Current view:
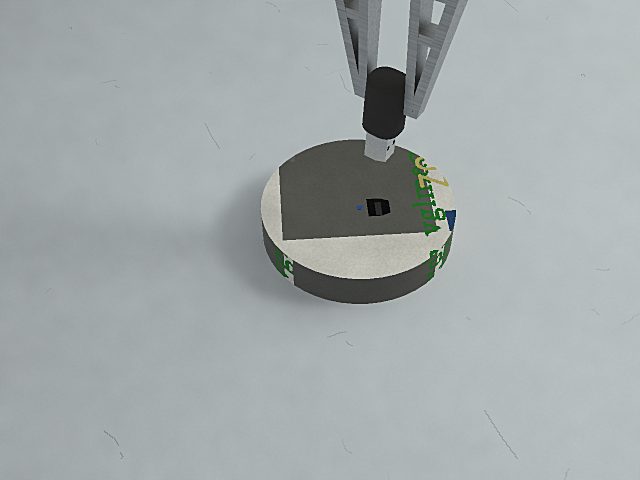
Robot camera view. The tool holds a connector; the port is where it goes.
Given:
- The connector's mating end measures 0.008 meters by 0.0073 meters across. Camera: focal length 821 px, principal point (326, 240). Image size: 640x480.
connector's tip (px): (379, 152)
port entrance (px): (378, 207)
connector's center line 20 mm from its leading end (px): (385, 107)
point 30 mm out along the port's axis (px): (382, 143)
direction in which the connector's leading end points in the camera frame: [-0.03, 0.63, 0.78]
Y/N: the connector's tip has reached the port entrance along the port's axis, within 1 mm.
no
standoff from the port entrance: 29.8 mm
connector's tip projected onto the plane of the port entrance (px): (376, 215)
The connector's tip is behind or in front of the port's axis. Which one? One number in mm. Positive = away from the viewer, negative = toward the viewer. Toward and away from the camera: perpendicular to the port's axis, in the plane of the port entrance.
-4.3
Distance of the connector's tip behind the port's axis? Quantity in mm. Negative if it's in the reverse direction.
-4.3
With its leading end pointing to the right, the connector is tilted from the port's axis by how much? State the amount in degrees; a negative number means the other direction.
-2.3
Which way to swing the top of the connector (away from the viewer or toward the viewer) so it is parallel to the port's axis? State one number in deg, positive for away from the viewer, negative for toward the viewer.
2.9
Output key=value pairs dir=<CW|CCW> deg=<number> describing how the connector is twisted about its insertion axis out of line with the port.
dir=CW deg=38.3
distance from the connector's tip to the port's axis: 4.4 mm
